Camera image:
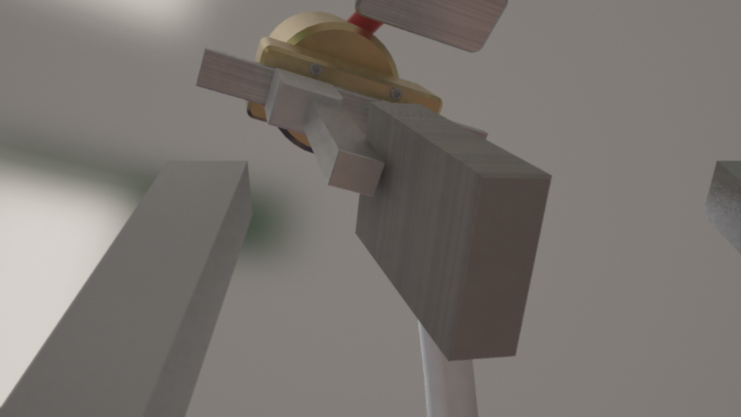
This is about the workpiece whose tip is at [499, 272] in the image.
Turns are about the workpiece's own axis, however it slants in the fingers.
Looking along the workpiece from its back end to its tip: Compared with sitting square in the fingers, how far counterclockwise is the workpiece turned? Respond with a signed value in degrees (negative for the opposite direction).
-12
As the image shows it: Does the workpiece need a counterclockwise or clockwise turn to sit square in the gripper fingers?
clockwise
